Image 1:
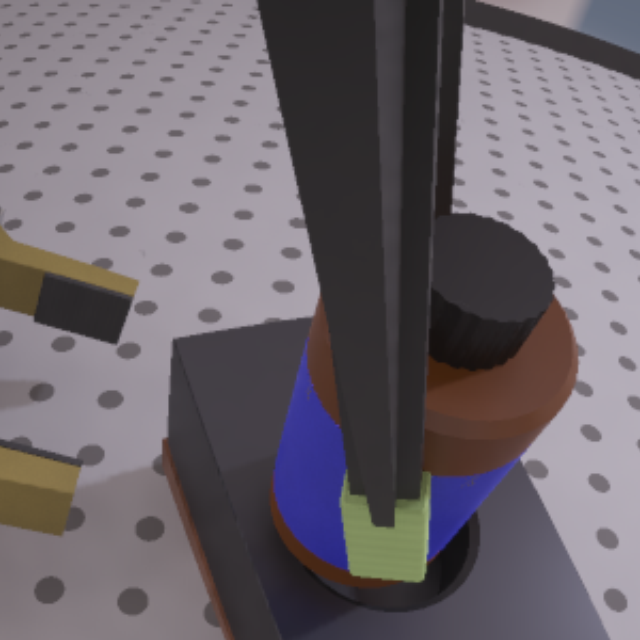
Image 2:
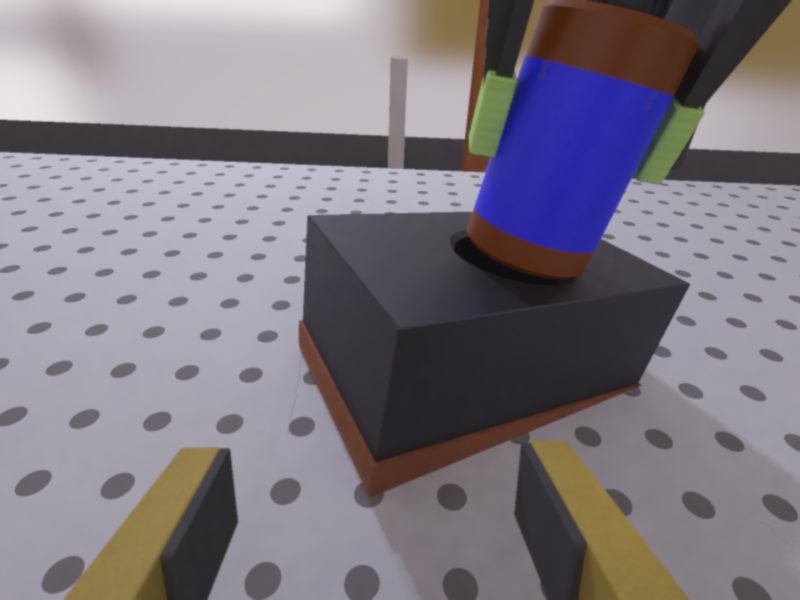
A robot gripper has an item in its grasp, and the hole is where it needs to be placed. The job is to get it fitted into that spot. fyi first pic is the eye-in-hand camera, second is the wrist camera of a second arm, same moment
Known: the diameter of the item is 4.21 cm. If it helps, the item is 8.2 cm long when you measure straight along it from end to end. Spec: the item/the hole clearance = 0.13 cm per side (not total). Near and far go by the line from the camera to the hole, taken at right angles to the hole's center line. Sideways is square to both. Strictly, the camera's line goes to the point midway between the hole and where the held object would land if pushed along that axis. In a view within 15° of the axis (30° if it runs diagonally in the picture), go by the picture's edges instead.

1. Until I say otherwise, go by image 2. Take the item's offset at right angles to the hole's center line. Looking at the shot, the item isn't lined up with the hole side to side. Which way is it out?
Right
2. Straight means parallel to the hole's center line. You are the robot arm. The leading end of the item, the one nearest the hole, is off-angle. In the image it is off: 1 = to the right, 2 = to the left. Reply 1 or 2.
2
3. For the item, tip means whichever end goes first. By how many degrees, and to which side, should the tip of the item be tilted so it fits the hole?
5° to the right
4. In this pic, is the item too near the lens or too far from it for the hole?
Too near
